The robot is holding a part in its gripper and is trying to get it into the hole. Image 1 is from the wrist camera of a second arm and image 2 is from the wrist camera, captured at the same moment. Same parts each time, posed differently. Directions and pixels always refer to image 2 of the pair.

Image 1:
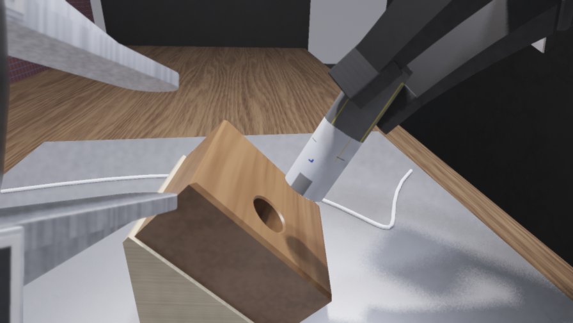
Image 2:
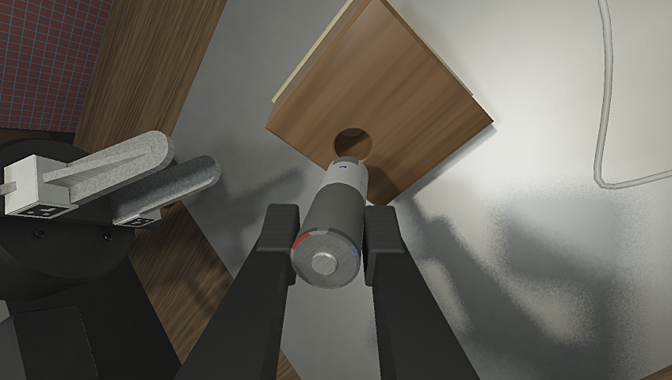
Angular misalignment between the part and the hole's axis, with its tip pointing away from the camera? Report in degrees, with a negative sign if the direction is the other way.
14

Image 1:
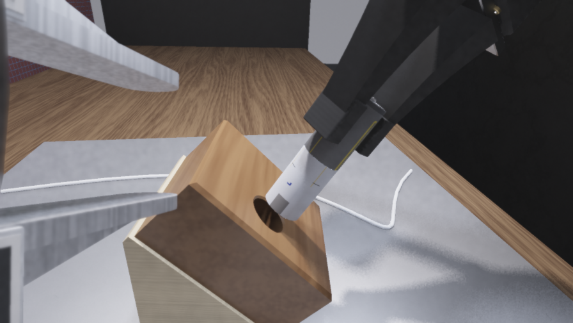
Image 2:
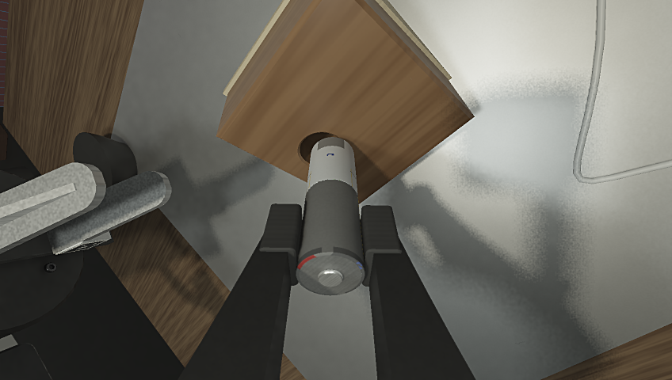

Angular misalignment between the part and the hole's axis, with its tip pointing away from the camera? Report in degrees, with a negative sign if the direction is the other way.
10
